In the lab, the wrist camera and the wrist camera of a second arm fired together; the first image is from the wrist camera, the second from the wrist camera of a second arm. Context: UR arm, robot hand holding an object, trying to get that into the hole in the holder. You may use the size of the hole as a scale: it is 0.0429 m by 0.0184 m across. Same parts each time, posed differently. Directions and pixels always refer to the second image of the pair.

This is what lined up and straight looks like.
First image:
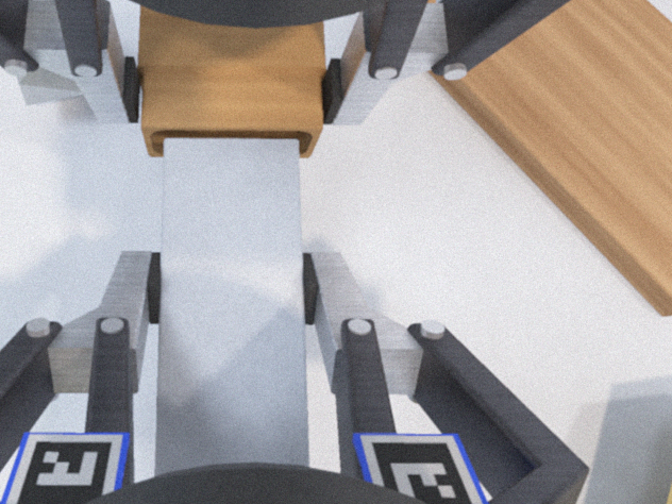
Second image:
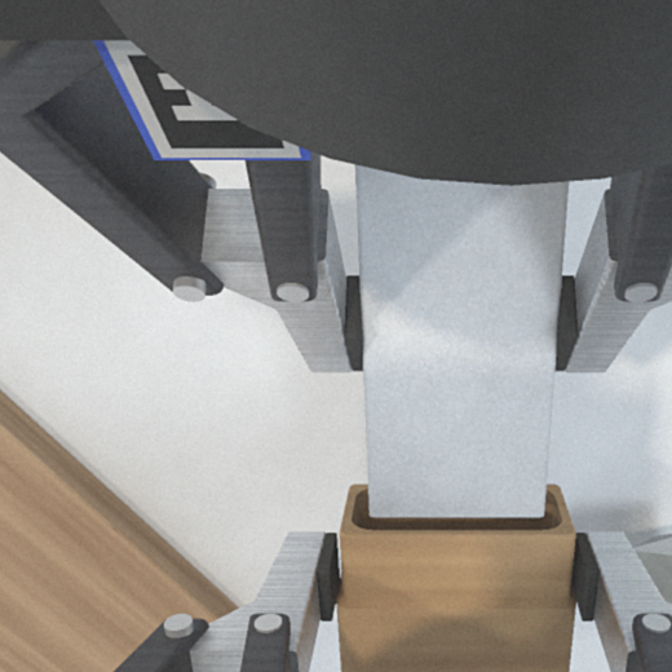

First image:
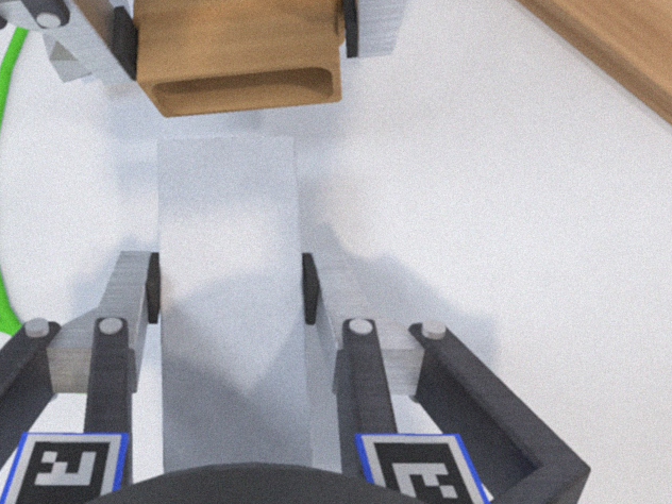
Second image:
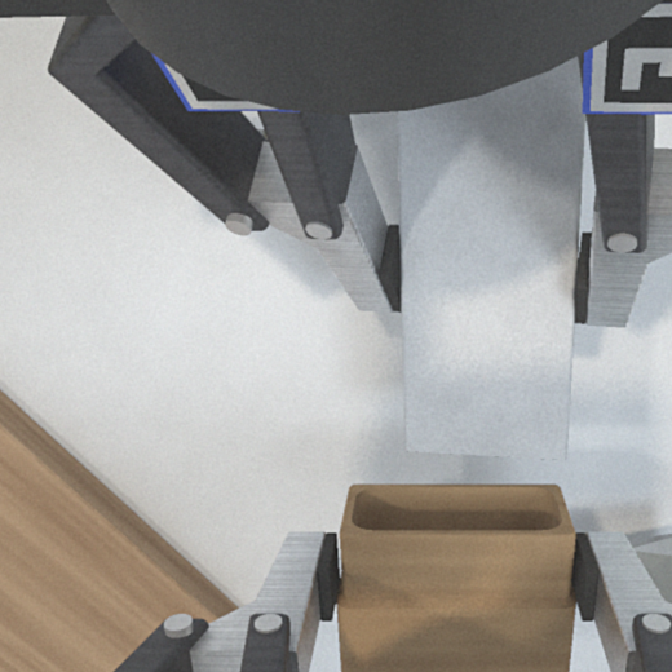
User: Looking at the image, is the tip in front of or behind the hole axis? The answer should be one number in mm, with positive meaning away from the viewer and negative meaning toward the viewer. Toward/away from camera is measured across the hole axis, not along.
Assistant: 16
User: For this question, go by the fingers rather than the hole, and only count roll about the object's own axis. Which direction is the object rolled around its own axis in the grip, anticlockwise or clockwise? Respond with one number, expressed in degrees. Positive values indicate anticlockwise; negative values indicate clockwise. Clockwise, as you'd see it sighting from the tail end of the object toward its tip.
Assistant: 2
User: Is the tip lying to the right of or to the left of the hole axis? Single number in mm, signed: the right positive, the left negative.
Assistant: 6
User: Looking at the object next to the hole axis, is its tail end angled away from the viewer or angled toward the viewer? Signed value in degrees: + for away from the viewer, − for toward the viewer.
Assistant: 6
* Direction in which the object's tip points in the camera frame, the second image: [0.01, 0.94, 0.34]

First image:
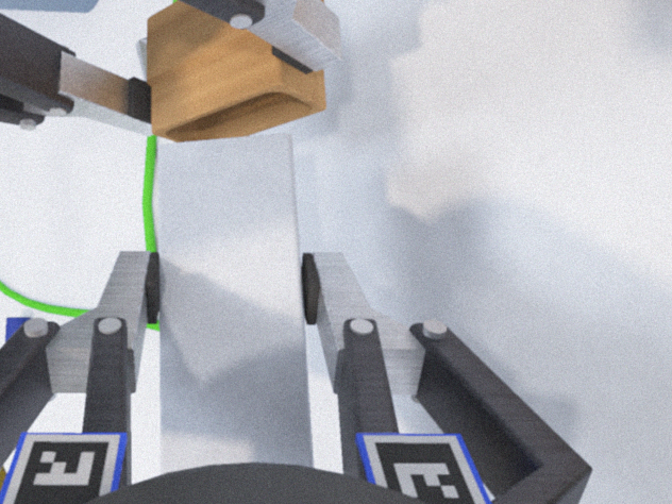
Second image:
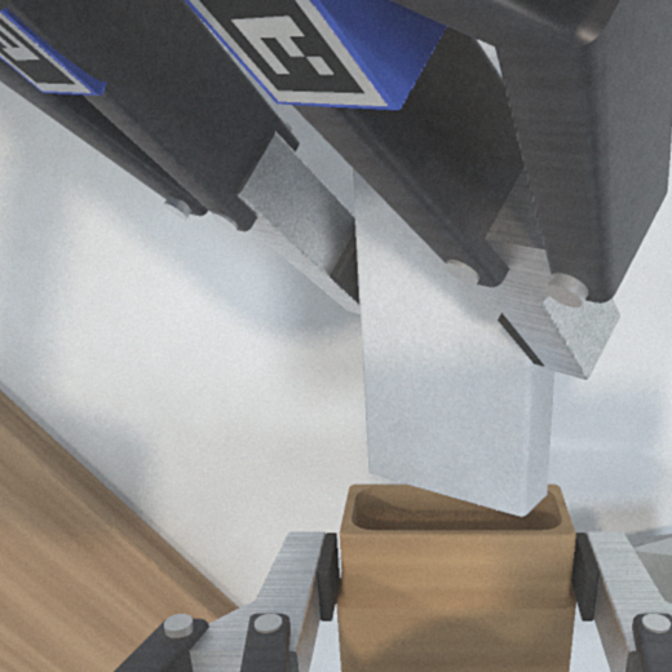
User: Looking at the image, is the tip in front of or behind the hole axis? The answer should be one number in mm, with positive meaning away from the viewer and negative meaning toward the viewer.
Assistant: -5
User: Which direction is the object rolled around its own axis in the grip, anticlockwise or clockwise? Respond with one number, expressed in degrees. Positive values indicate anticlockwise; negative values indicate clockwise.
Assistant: 10
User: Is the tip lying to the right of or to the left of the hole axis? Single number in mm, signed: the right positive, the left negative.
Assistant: 0
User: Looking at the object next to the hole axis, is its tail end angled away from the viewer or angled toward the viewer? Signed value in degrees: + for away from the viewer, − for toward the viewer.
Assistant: 0
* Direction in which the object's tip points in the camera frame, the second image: [0.01, 0.90, 0.44]

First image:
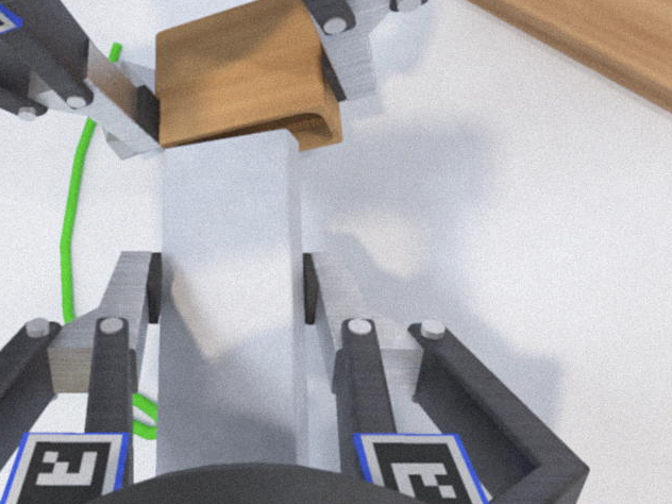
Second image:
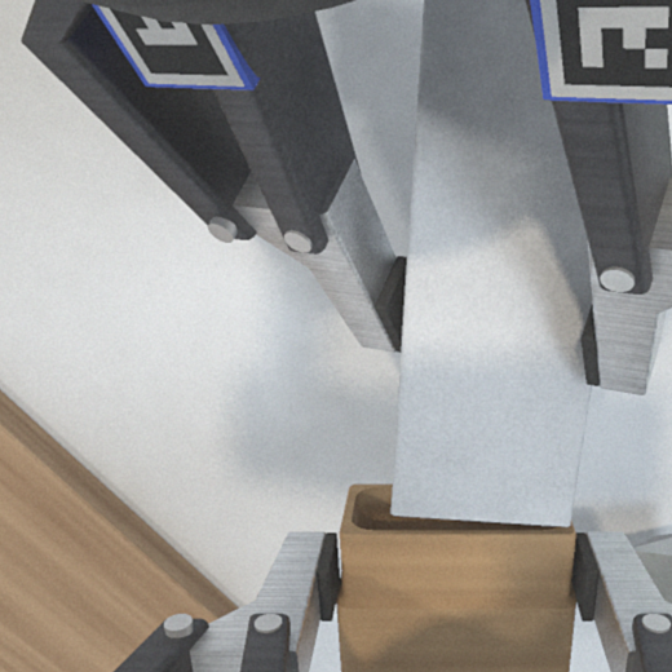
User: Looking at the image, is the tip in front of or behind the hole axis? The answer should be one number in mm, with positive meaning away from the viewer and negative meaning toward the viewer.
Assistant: -4
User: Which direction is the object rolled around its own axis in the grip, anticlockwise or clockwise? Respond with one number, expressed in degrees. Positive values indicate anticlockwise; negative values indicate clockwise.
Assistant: 25
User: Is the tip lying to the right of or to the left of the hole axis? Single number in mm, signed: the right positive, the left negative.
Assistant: 5
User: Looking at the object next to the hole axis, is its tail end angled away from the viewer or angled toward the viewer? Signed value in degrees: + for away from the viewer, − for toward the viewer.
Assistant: 6
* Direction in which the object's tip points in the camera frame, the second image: [-0.08, 0.93, 0.35]

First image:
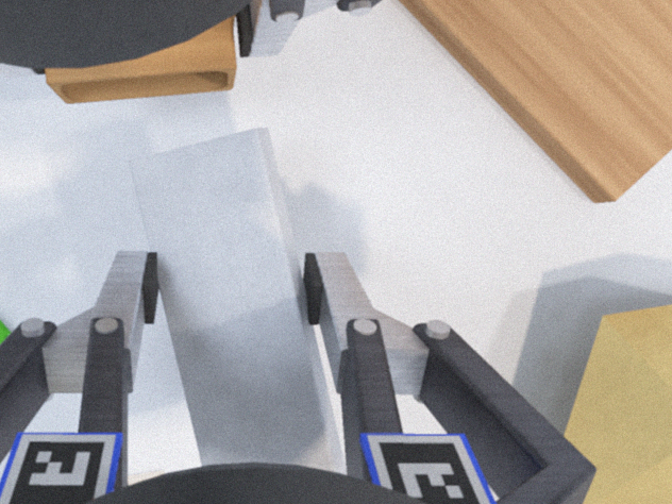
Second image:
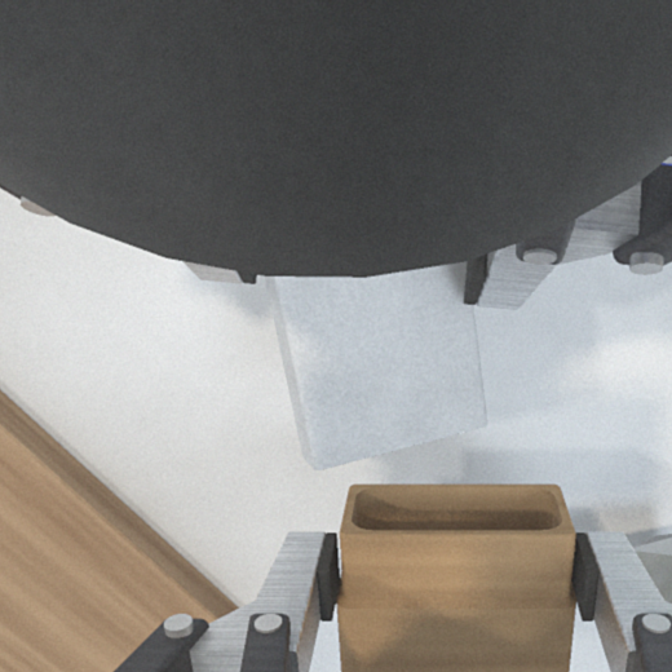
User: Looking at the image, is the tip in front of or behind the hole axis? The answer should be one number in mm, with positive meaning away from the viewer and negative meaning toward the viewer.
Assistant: -4
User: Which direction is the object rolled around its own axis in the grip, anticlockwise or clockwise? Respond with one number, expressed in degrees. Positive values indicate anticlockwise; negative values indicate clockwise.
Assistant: 22
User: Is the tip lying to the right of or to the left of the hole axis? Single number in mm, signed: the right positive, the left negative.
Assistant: -12
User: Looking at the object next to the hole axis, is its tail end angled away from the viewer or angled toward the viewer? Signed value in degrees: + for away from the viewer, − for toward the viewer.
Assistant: 6
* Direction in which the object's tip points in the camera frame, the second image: [0.14, 0.93, 0.33]

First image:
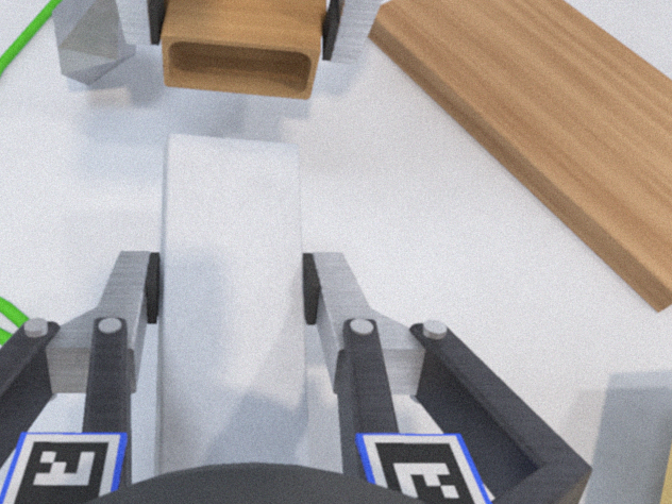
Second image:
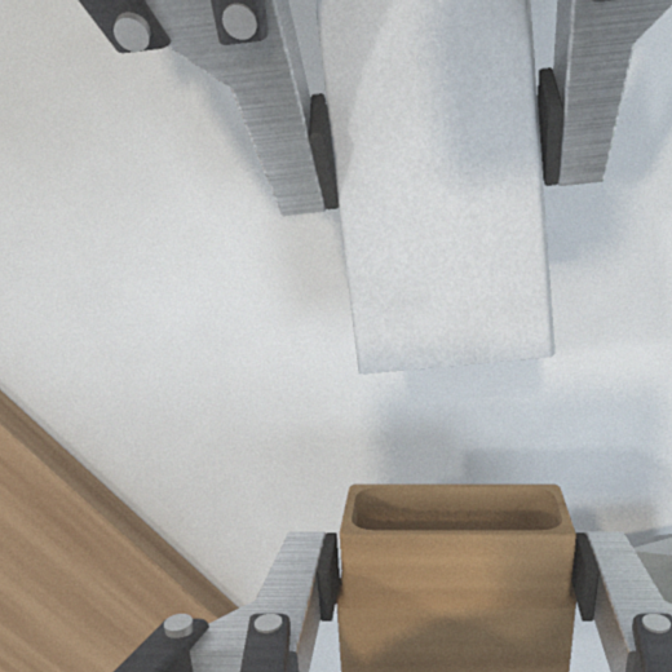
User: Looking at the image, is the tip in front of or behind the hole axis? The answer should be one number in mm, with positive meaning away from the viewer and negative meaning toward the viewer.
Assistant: -4
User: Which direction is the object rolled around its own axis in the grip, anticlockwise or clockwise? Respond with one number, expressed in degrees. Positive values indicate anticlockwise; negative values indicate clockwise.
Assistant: -12
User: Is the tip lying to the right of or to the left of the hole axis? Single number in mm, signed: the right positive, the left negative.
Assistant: 0
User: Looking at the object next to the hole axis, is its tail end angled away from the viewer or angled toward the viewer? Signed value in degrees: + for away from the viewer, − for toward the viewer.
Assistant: 15
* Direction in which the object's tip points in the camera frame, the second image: [0.10, 0.98, 0.18]
